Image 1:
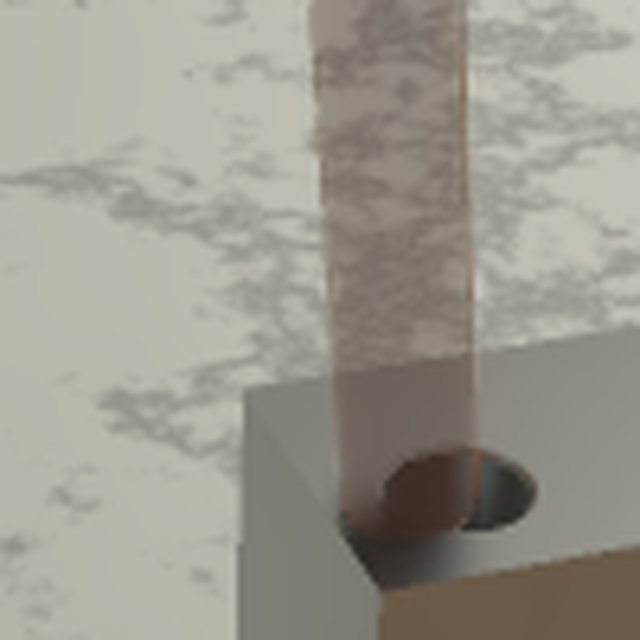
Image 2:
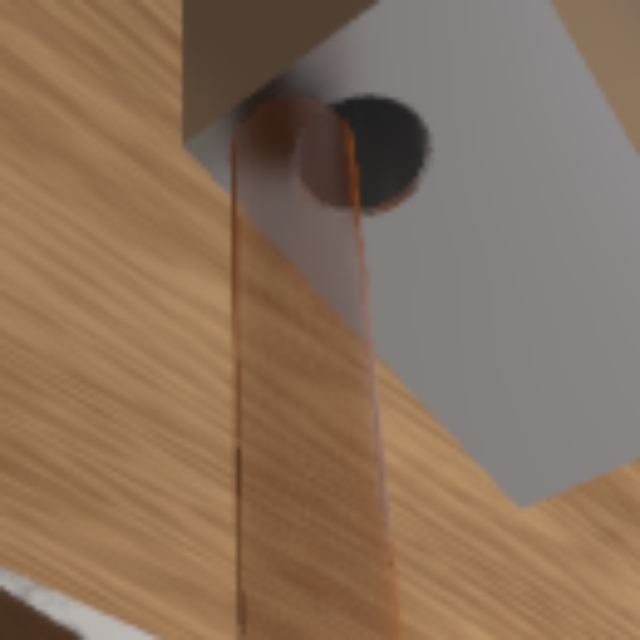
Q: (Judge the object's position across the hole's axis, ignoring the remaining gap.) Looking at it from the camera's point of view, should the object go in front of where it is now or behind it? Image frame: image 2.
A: behind
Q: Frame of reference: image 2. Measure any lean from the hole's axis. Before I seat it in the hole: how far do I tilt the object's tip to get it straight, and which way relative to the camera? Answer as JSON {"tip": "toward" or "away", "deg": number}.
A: {"tip": "toward", "deg": 6}
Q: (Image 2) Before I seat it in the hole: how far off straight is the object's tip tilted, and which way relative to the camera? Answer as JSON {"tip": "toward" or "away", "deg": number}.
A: {"tip": "away", "deg": 6}
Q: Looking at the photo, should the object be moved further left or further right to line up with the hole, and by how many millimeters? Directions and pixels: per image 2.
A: Further right, 6.8 mm
